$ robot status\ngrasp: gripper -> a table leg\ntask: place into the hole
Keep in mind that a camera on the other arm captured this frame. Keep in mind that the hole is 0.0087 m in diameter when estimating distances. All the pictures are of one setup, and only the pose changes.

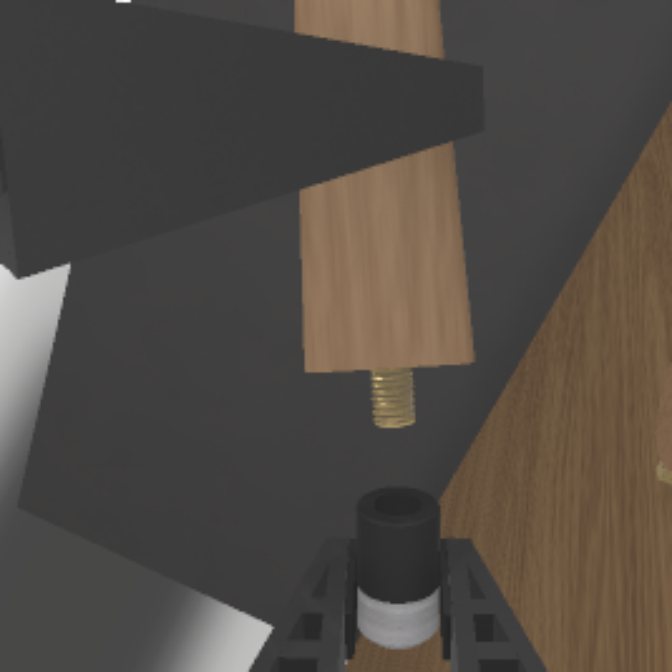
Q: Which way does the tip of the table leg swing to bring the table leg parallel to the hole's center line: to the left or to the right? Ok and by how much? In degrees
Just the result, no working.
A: 4 degrees left

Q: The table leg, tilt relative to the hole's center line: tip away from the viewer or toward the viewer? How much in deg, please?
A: 5 degrees toward
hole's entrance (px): (397, 504)

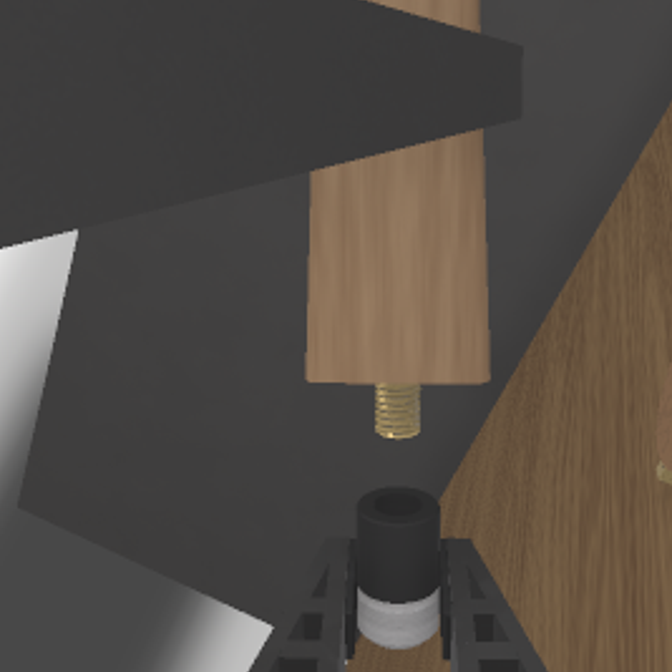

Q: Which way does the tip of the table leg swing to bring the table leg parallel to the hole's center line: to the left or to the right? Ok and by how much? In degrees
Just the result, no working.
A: 0 degrees

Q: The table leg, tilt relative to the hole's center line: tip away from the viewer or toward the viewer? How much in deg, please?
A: 0 degrees
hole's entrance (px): (397, 504)

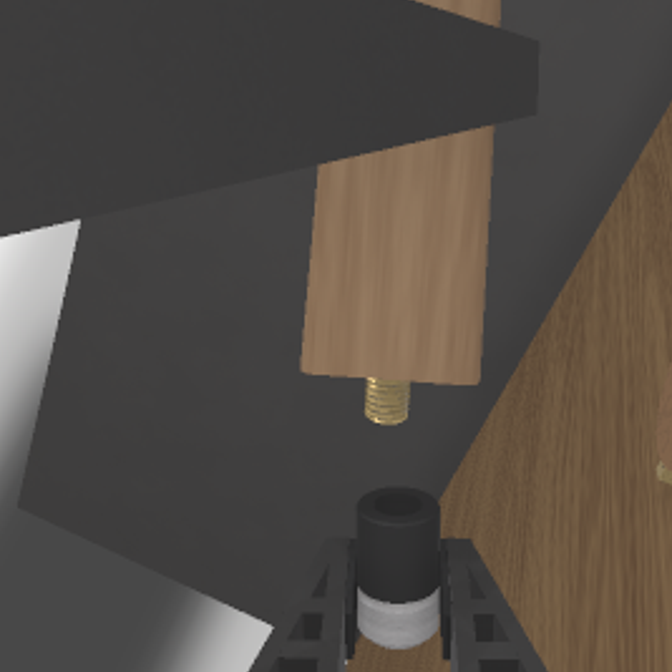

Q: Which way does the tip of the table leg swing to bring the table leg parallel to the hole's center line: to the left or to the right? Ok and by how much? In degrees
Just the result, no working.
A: 4 degrees right

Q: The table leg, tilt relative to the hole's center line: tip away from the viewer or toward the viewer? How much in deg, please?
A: 6 degrees away
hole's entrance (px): (397, 504)

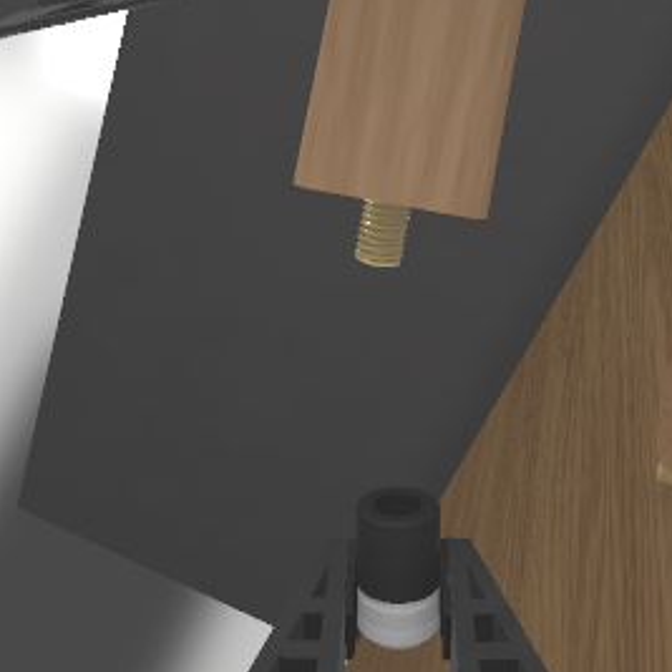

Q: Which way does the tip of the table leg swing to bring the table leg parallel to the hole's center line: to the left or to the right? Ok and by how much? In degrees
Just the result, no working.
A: 10 degrees right

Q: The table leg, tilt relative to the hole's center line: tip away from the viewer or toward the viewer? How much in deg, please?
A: 8 degrees away
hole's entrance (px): (397, 504)

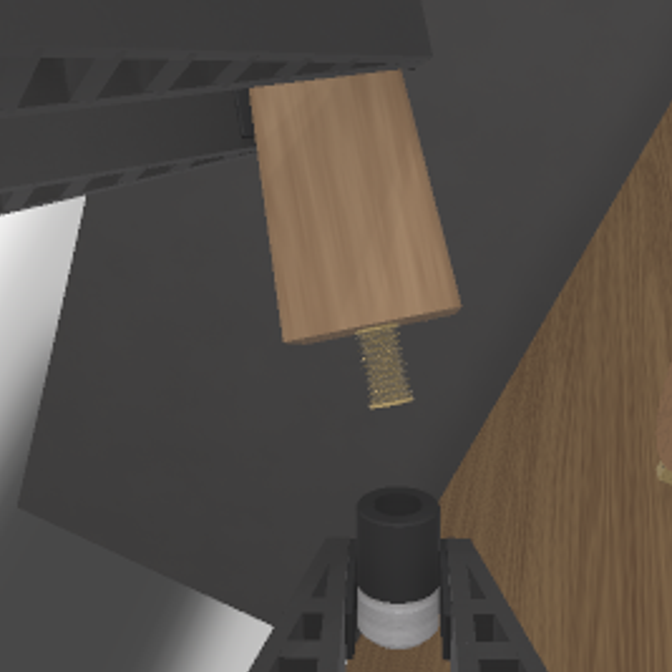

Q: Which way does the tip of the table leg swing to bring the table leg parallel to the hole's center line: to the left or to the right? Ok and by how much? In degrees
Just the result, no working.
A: 11 degrees left

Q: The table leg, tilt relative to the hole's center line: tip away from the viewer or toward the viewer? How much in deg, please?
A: 17 degrees toward
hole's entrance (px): (397, 504)

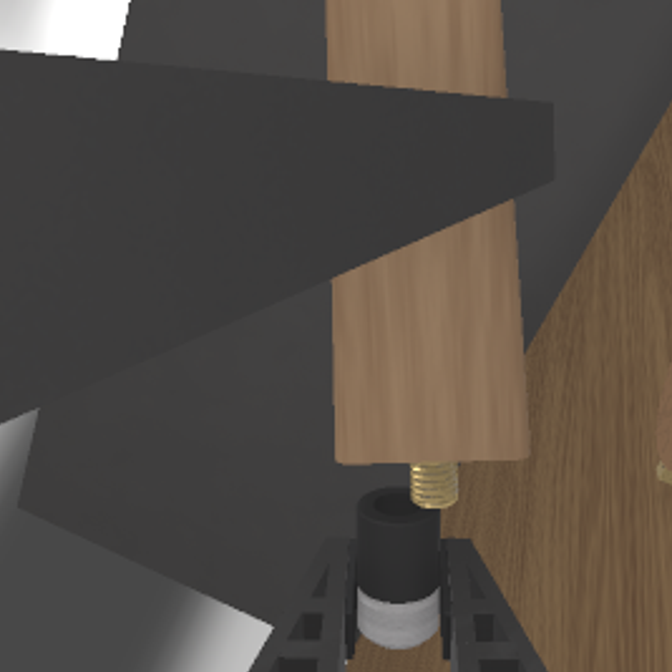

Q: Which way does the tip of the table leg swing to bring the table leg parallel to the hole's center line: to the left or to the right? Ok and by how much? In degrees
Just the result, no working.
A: 3 degrees left

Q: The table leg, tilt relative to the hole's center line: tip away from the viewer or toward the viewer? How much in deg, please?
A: 2 degrees away
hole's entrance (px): (397, 504)

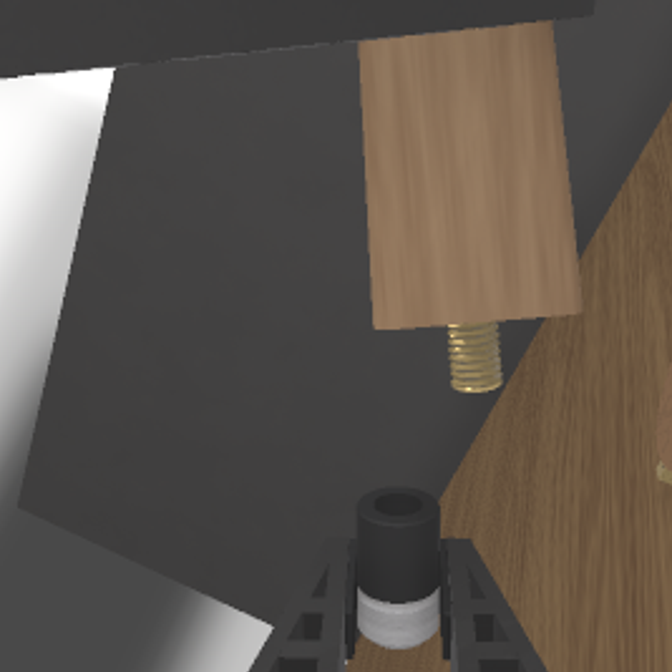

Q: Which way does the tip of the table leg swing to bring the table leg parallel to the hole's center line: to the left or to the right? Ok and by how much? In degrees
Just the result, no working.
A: 5 degrees left

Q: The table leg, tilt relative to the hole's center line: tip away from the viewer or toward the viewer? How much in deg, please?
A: 1 degree toward
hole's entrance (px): (397, 504)

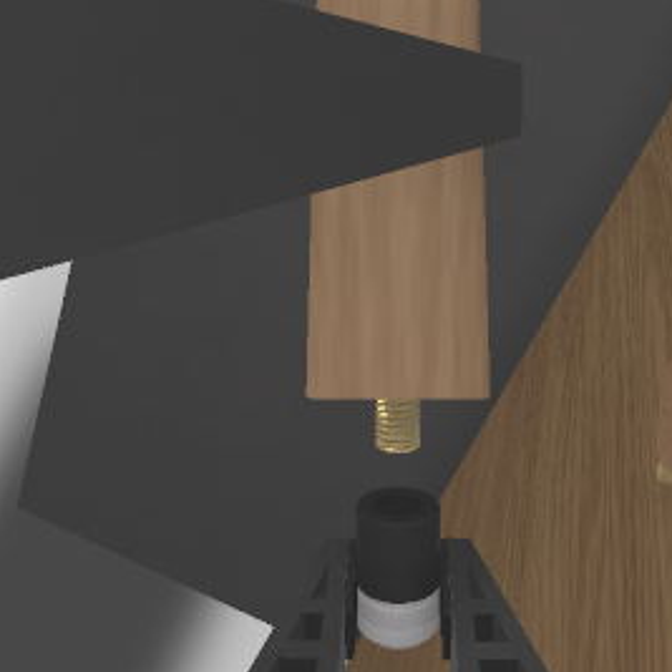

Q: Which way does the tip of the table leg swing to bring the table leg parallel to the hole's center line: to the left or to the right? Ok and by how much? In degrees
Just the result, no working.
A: 0 degrees

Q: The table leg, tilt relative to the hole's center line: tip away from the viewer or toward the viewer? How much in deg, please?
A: 0 degrees
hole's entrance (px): (397, 504)
